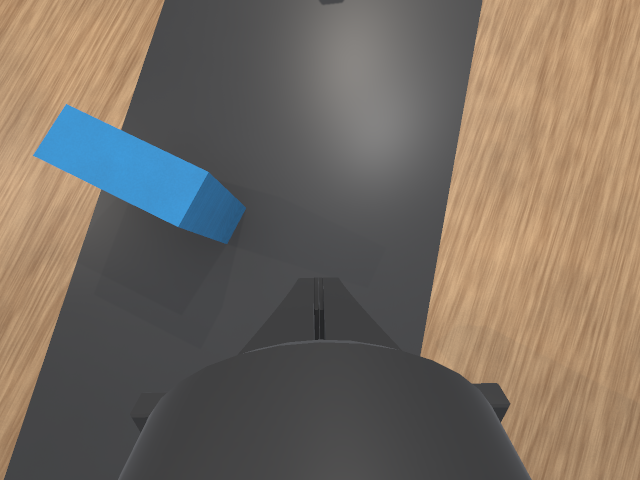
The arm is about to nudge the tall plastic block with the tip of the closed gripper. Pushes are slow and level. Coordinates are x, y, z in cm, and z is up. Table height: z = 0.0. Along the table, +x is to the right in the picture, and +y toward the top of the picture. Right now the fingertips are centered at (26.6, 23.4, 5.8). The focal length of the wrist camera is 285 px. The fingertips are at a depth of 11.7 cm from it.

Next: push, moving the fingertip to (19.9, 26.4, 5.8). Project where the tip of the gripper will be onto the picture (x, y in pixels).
(159, 220)

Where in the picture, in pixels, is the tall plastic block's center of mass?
(161, 187)

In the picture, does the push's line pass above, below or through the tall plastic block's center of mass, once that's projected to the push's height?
Below it

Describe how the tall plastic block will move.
It slides, and turns clockwise by about 10° (seen from above).

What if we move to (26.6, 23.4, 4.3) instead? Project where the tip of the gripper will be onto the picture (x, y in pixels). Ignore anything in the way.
(318, 291)

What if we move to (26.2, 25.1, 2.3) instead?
(311, 256)
